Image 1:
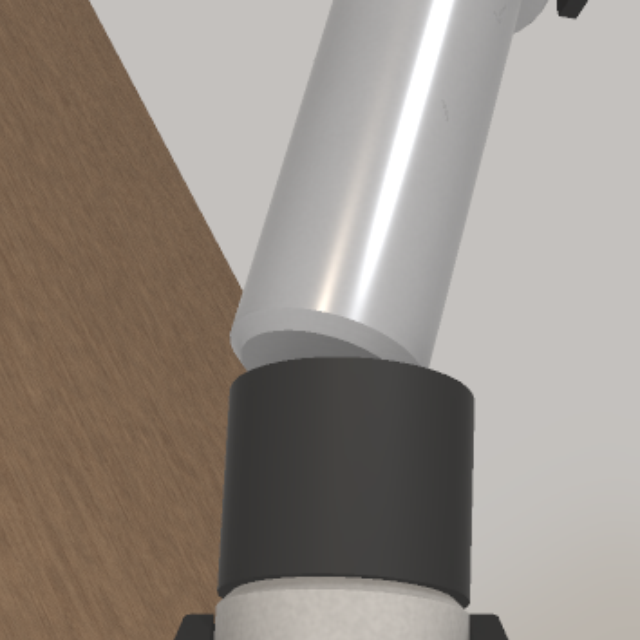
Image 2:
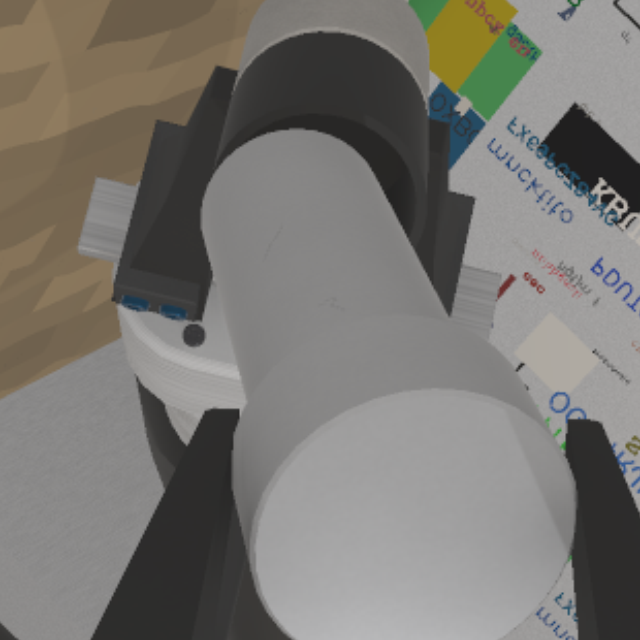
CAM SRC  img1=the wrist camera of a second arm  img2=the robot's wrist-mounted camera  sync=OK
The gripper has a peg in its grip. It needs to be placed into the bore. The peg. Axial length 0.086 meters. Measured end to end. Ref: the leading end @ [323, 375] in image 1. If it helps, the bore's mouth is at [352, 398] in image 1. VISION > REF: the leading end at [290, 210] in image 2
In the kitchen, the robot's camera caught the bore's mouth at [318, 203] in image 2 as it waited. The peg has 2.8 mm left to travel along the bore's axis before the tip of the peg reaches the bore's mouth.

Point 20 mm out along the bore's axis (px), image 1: [358, 255]
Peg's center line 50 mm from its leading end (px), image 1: [409, 68]
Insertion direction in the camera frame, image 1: [-0.04, 0.97, -0.22]
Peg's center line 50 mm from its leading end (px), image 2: [353, 372]
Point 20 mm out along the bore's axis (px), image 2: [309, 272]
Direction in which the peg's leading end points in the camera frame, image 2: [-0.22, -0.45, 0.87]
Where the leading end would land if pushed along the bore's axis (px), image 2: [291, 200]
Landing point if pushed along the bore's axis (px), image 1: [322, 396]

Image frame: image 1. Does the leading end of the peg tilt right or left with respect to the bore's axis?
Left

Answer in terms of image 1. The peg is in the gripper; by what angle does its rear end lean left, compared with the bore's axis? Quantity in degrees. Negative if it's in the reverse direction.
-11.6

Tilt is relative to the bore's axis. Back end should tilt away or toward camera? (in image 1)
toward

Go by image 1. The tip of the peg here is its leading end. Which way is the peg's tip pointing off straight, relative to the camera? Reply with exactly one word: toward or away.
toward

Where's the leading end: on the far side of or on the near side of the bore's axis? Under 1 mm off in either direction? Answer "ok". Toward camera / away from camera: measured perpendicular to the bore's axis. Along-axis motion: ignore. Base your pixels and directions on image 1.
ok

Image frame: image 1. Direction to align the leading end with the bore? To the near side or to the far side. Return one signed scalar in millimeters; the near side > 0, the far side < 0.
-0.5
